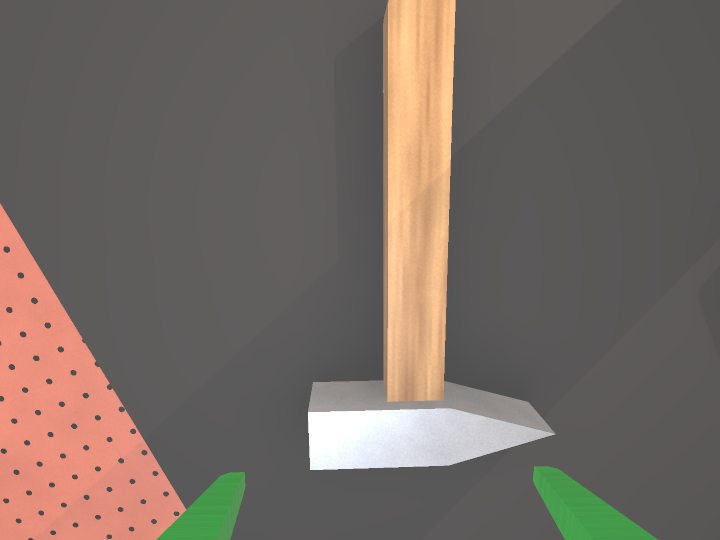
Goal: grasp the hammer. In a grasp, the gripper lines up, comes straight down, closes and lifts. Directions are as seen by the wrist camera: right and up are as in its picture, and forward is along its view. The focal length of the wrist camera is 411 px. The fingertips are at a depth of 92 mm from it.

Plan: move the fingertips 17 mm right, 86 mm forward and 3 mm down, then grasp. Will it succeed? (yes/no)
yes
